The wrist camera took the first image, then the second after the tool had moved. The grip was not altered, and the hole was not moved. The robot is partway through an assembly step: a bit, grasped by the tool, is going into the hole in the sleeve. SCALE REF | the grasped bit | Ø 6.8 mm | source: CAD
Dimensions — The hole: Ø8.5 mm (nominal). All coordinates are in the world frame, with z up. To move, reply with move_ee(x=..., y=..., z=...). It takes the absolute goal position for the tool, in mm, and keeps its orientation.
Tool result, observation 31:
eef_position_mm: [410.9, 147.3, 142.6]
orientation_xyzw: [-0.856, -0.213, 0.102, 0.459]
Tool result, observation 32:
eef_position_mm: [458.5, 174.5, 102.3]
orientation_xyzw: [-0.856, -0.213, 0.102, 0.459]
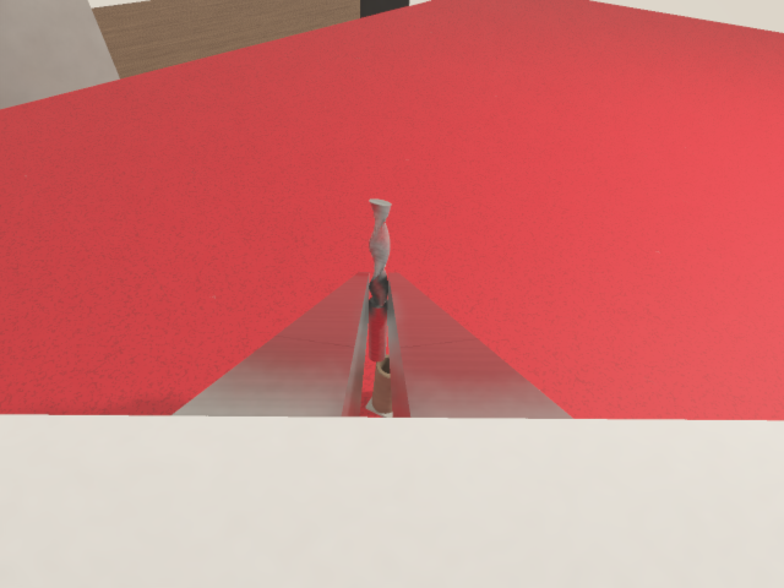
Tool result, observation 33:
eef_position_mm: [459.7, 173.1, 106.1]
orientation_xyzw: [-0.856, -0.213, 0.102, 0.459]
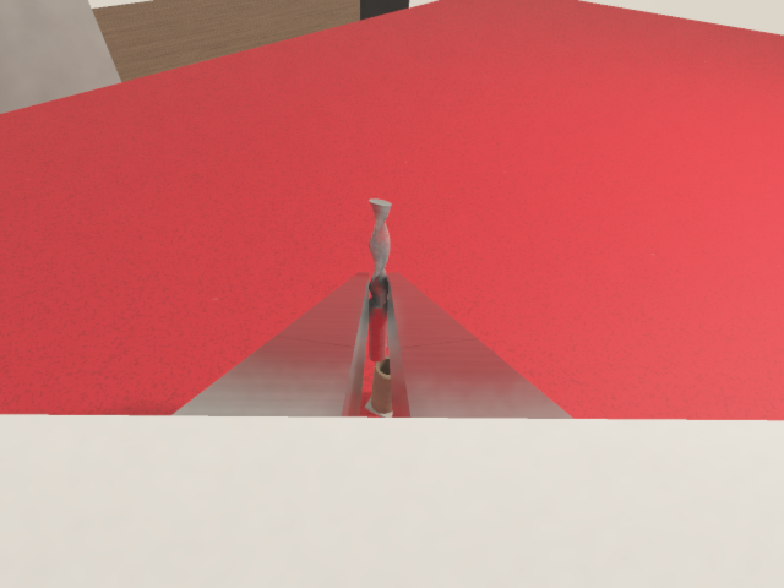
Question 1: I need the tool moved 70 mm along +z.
move_ee(x=459.7, y=173.1, z=176.1)
